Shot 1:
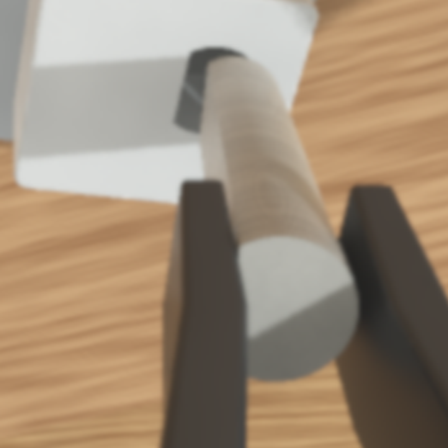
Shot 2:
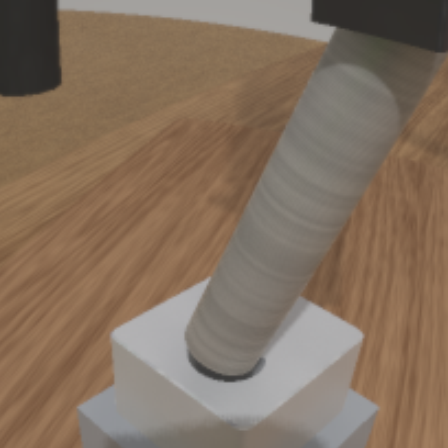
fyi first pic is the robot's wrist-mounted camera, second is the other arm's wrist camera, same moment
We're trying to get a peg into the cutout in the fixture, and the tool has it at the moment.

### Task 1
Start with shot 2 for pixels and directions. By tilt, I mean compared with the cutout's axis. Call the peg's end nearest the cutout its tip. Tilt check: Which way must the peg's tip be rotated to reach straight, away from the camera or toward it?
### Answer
The tip must be rotated 5° toward the camera.

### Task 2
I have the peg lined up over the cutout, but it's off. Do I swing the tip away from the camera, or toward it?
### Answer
Toward the camera.

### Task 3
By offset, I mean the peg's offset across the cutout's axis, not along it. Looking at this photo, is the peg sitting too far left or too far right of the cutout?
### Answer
It's sitting too far left.

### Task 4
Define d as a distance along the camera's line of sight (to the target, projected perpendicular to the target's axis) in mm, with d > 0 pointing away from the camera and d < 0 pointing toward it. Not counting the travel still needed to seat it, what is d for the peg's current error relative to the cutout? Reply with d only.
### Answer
-2.9

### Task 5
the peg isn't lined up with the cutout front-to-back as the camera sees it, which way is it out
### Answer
forward, toward the camera

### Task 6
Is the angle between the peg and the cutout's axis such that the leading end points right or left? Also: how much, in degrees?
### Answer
18 deg left

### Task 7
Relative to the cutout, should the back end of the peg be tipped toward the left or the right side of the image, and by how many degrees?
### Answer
Toward the left side, 18 degrees

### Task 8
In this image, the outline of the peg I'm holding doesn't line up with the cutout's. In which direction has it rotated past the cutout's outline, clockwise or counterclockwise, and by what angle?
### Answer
Counterclockwise, 5°.

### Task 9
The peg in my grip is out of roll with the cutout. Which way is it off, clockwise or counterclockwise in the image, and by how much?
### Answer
Counterclockwise, by 5°.
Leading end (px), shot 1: (232, 105)
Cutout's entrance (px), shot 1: (210, 91)
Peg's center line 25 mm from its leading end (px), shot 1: (240, 143)
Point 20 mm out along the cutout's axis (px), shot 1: (223, 153)
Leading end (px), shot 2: (221, 344)
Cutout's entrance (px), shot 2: (226, 354)
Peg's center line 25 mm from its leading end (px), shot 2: (267, 263)
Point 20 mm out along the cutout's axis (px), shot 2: (233, 284)
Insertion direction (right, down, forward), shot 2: [-0.02, 0.75, 0.66]
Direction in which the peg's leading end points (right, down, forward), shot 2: [-0.32, 0.63, 0.71]
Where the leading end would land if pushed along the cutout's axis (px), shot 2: (220, 362)
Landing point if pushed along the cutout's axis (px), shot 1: (228, 89)
